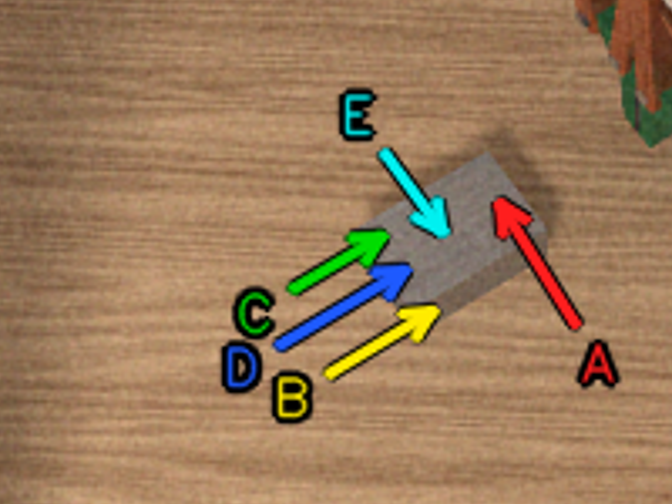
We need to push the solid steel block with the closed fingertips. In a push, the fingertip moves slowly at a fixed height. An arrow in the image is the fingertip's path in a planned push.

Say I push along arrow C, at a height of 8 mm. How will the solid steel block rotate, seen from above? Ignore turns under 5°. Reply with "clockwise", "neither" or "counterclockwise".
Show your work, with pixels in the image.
The push goes from [293, 288] to [382, 236].
In the image, it goes mostly right.
The center of mass is at [452, 243].
The push's line passes above the center of mass.
Pushing right, above the center of mass, turns it clockwise.
Answer: clockwise
